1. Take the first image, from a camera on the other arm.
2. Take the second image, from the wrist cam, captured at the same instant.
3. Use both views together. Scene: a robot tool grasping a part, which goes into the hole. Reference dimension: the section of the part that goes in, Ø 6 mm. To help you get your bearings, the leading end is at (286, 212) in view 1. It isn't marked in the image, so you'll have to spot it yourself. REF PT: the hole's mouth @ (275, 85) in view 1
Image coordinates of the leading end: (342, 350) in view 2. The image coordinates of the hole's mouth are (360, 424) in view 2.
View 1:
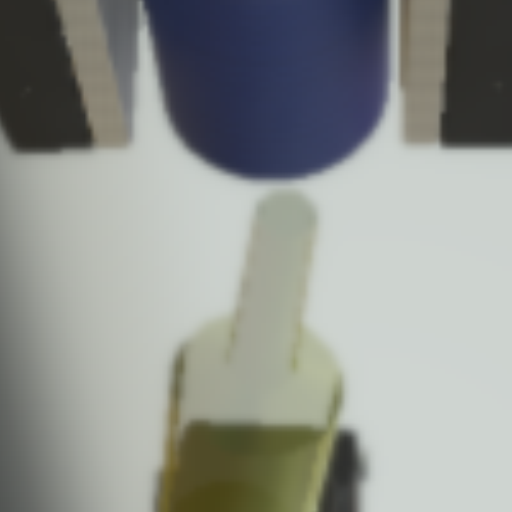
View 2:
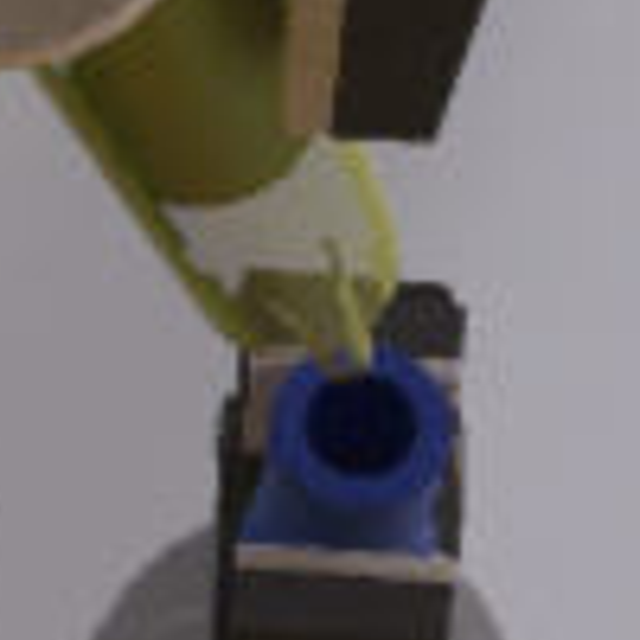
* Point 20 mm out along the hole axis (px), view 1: (286, 214)
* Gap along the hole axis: 14.7 mm
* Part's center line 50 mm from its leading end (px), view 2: (219, 119)
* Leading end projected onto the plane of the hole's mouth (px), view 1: (278, 116)
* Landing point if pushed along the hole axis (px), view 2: (331, 419)
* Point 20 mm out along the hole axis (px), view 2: (378, 329)
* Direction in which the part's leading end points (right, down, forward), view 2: [0.18, 0.15, 0.97]
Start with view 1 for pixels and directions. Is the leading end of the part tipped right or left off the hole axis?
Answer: Right
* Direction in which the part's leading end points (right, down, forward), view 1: [0.14, -0.45, -0.88]
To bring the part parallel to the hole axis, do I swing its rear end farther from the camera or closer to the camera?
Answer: Farther
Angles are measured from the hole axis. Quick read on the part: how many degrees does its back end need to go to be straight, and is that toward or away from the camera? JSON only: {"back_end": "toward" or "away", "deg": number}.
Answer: {"back_end": "away", "deg": 11}
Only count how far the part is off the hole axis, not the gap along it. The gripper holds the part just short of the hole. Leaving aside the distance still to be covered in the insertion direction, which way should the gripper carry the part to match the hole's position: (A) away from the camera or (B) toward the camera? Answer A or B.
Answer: A
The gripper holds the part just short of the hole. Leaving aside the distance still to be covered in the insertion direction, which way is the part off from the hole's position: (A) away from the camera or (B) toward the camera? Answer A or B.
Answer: B
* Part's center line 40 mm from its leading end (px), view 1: (242, 473)
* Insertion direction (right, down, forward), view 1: [0.00, -0.27, -0.96]
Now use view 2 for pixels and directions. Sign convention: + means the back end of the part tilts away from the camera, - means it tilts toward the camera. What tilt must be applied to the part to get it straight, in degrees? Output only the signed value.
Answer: +9
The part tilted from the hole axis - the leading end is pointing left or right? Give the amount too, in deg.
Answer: Right, 11 degrees
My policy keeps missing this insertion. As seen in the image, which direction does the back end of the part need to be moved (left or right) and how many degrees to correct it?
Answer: Right, 11 degrees
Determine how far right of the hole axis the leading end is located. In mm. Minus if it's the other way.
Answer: -2.5
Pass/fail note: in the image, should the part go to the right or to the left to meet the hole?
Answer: To the right
